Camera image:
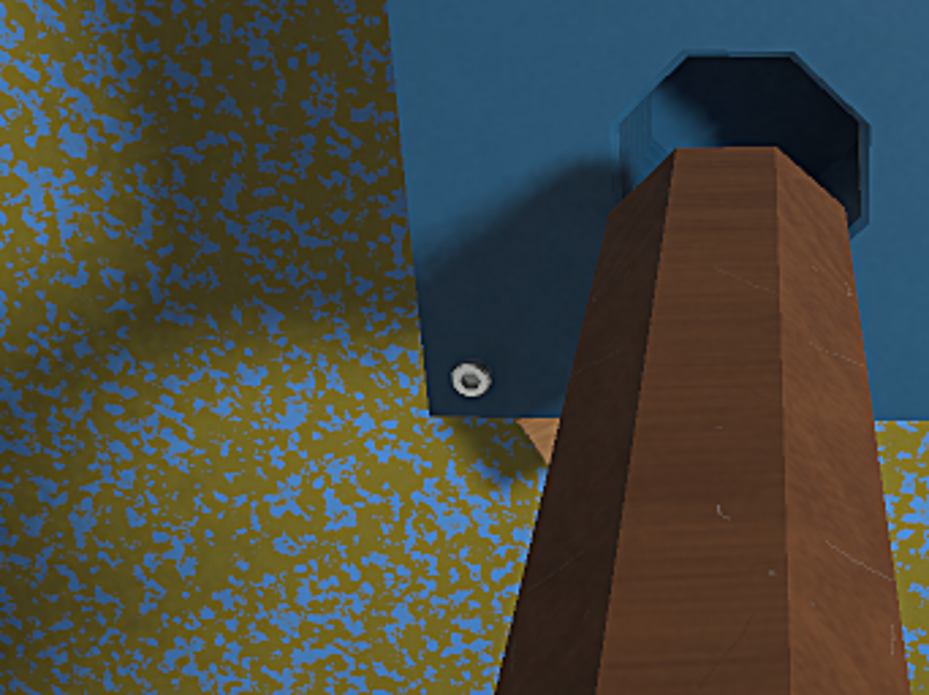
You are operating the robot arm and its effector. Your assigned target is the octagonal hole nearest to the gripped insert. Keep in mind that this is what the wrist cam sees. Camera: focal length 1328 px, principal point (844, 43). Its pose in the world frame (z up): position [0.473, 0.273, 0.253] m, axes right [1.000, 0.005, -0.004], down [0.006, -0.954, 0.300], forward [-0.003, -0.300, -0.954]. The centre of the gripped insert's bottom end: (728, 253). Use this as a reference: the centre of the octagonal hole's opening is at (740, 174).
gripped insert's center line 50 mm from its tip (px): (710, 641)
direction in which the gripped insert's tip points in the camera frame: [-0.06, -0.33, 0.94]
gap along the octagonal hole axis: 15 mm
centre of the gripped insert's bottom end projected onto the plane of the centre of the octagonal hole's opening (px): (740, 191)
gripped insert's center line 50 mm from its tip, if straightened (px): (657, 622)
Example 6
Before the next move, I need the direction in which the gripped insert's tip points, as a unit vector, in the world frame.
[-0.06, 0.03, -1.00]
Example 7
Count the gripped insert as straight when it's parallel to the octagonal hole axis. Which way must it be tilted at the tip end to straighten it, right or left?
right
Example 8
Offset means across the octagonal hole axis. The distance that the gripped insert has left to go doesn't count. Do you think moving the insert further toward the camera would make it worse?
No
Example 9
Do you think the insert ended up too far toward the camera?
No
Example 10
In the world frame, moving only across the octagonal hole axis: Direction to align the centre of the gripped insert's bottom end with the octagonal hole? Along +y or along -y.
+y
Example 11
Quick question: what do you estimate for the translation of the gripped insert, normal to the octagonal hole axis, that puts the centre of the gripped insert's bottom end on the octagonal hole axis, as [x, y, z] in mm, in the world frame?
[0.0, 2.1, 0.0]
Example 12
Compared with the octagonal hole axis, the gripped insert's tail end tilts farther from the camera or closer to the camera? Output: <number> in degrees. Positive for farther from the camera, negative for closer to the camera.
+1.0
